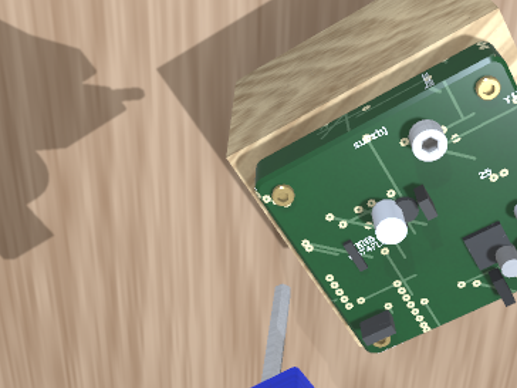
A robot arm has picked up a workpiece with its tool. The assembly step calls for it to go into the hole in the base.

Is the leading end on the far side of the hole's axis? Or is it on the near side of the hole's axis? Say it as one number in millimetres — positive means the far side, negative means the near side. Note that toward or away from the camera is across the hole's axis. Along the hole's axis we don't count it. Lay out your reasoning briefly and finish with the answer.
Leading end at [283, 289], hole at [430, 145]
Gap along the axis ≈ 22.3 mm
Pushed straight in, it lands at [282, 229]
Its miss has a component of 55.2 px to the far side
Scale that way ≈ 4.06 px/mm
Offset = 55.2 / 4.06 = 13.6 mm
Final answer: 13.6
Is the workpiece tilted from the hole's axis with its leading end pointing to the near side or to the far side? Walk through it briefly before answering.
Leading end at [283, 289]
20 mm back along its center line: [272, 367]
If it were straight, that would be at [284, 357]
The difference has a component of 8.2 px to the far side
At about 4.44 px/mm, that's 8.2 / 4.44 = 1.8 mm
Its tail end leans asin(1.8 / 20) = 5° that way, so its leading end points to the near side
Final answer: Near side
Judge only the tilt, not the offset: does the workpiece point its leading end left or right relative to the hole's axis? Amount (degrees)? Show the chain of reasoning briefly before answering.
Leading end at [283, 289]
20 mm back along its center line: [272, 367]
If it were straight, that would be at [284, 357]
The difference has a component of 13.9 px left
At about 5.68 px/mm, that's 13.9 / 5.68 = 2.4 mm
Its tail end leans asin(2.4 / 20) = 7° that way, so its leading end points right
Final answer: Right, 7 degrees
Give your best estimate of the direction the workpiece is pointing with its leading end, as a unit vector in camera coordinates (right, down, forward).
[0.09, -0.59, 0.80]
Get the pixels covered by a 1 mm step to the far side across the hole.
4.3
